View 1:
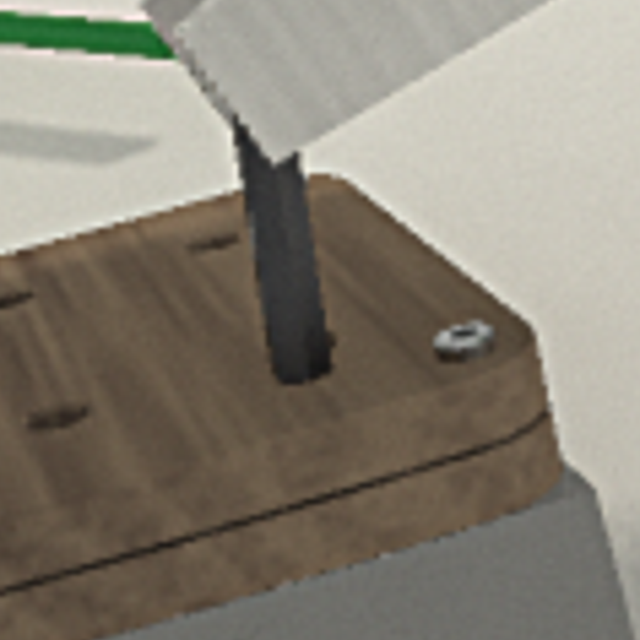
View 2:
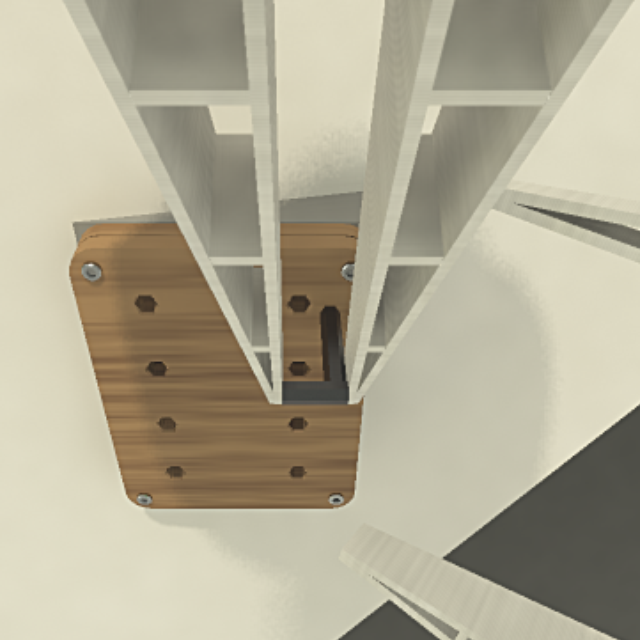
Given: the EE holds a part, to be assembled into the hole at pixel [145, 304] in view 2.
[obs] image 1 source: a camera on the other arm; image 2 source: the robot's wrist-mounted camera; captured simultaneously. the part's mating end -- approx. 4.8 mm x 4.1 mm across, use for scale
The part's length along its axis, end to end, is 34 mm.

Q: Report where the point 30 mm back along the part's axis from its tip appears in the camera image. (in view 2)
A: (336, 389)
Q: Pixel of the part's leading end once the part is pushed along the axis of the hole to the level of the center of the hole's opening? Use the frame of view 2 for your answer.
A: (329, 311)
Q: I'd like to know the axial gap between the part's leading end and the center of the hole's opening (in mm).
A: 0.3 mm
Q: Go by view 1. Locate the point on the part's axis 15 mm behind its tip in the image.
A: (271, 179)
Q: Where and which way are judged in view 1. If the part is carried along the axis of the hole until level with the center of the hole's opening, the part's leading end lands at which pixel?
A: (303, 379)
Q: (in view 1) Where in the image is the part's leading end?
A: (302, 375)
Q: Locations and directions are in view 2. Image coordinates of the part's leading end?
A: (329, 312)
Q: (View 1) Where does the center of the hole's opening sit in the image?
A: (216, 241)
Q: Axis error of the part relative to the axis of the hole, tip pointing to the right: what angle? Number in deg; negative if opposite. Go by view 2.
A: 1
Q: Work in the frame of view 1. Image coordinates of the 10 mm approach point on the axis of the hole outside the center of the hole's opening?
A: (191, 137)
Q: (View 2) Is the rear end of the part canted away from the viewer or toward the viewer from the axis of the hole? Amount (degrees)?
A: toward, 4 deg
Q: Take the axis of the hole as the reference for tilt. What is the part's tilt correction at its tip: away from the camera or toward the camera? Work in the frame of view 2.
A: The tip needs 4° toward the camera.
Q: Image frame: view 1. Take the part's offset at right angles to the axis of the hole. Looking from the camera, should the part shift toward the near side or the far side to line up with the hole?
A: Far side
